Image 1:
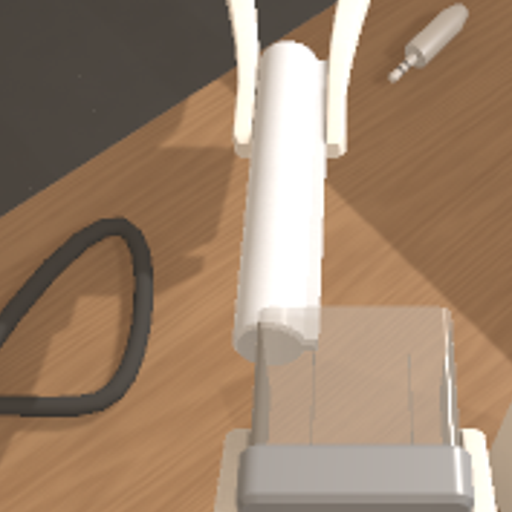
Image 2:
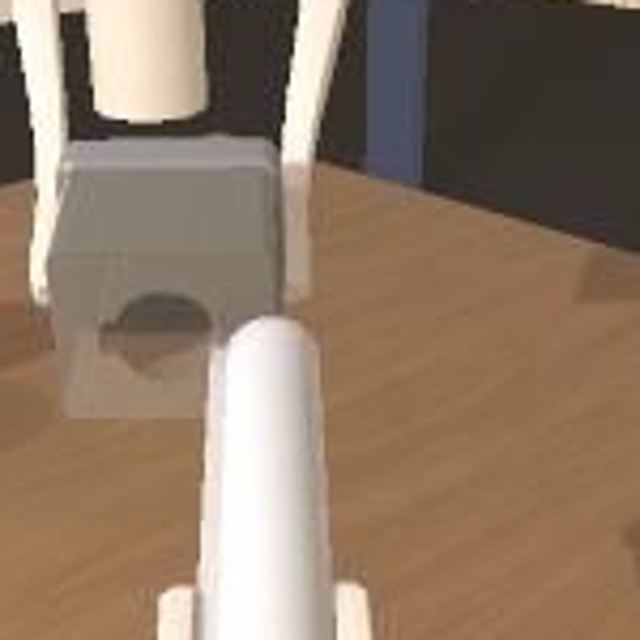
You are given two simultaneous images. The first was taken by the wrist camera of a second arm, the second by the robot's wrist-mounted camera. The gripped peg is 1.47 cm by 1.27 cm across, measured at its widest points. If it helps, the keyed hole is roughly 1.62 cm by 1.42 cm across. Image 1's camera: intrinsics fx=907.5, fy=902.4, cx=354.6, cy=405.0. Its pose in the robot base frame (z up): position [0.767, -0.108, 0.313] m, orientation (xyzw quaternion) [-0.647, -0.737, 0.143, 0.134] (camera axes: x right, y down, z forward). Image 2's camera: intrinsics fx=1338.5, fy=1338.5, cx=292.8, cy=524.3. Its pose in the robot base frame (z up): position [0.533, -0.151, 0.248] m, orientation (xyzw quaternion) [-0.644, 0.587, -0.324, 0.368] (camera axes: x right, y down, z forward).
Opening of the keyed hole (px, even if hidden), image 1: (355, 353)
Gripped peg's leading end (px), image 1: (269, 347)
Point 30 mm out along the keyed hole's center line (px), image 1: (355, 219)
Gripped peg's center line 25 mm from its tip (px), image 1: (277, 238)
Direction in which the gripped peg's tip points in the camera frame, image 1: [-0.01, 0.85, -0.53]
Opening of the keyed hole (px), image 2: (165, 337)
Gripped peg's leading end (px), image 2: (272, 353)
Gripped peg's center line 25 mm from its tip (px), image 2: (273, 465)
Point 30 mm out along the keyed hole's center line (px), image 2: (153, 467)
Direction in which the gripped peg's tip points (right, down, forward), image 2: [-0.02, -0.65, 0.76]
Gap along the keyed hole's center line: 2 mm
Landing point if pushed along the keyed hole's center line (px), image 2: (272, 345)
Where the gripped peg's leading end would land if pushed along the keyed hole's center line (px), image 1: (268, 358)
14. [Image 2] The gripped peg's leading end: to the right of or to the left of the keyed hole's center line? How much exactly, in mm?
Right, 15 mm
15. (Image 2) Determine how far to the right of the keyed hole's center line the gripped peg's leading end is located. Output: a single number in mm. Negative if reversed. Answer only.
15
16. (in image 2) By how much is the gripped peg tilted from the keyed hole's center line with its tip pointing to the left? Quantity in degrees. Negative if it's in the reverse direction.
0
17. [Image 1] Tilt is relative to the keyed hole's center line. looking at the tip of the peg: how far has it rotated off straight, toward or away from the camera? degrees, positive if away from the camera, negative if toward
-2°
